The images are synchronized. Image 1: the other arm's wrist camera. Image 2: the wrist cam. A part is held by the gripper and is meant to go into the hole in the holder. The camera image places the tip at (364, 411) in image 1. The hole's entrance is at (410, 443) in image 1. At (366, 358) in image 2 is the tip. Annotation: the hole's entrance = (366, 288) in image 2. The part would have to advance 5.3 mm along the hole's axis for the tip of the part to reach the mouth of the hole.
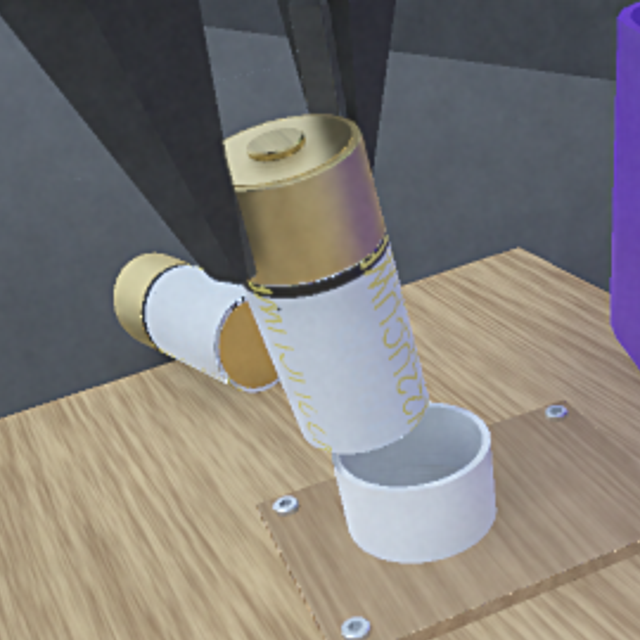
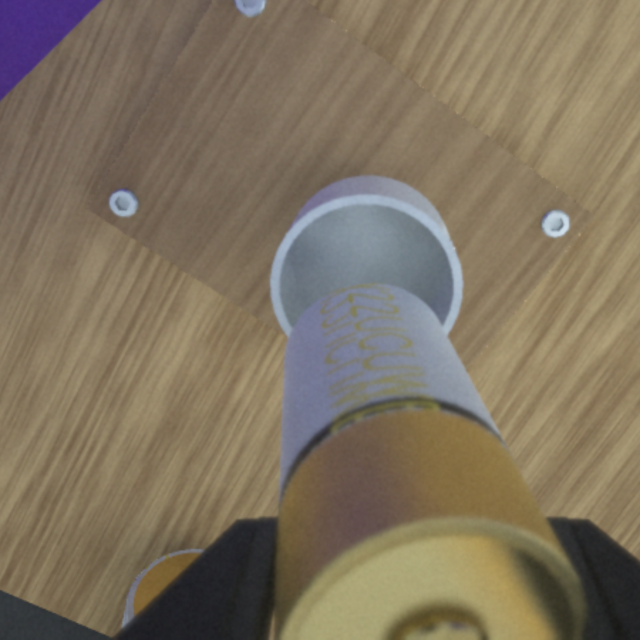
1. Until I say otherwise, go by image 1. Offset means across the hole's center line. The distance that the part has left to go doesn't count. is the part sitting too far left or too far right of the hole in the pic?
too far left
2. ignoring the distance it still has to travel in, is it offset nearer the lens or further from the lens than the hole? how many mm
further from the lens, 6.0 mm
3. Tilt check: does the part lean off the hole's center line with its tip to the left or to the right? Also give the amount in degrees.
6° right
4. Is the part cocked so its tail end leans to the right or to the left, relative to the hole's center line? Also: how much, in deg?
6° left
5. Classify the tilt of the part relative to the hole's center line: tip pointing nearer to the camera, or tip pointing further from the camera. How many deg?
5° further
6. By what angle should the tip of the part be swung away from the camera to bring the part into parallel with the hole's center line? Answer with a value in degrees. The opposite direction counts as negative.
-5
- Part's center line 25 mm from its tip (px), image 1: (326, 297)
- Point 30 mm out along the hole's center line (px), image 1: (387, 297)
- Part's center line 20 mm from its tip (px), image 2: (384, 433)
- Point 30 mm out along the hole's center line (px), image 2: (360, 380)
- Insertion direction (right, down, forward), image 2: [0.00, -0.25, 0.97]
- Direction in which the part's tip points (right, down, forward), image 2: [-0.14, -0.27, 0.95]
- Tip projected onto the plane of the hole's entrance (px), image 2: (367, 343)
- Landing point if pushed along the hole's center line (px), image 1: (369, 434)
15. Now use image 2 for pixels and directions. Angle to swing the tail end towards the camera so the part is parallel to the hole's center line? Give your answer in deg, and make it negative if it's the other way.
1
